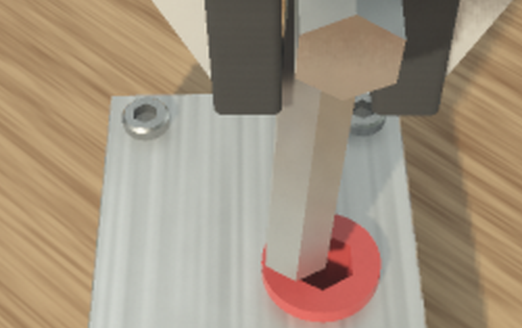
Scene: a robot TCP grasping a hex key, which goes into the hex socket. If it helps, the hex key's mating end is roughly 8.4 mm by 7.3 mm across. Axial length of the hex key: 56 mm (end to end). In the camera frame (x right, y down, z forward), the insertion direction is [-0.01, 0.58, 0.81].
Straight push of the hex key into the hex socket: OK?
Not yet. Swing the hex key's tail end 4° left, pivoting on its leading end. Move the hex key 3 mm right. Then slide it straight in.
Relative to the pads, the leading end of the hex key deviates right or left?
Left
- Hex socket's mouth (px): [321, 260]
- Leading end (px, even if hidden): [295, 254]
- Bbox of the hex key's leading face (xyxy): [269, 231, 320, 277]
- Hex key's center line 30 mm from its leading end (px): [316, 86]
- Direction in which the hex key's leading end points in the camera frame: [-0.07, 0.58, 0.81]
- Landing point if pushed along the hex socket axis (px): [295, 263]
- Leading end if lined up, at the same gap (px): [321, 252]
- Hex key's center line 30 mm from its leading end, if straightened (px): [297, 86]
